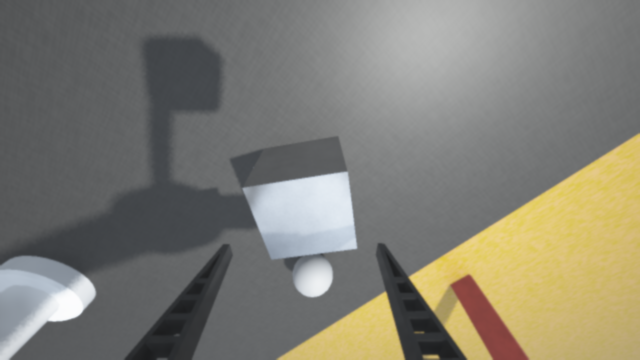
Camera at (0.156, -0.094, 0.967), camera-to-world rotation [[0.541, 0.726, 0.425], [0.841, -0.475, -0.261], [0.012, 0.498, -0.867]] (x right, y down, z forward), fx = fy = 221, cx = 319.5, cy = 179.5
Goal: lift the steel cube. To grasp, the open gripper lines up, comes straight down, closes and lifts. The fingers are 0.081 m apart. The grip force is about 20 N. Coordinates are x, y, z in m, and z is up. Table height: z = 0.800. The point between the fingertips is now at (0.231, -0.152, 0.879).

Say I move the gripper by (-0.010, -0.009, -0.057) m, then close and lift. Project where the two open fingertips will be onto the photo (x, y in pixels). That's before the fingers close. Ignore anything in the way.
(238, 189) and (343, 188)

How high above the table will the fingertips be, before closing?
0.023 m

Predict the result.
A finger hits the steel cube on the way in.
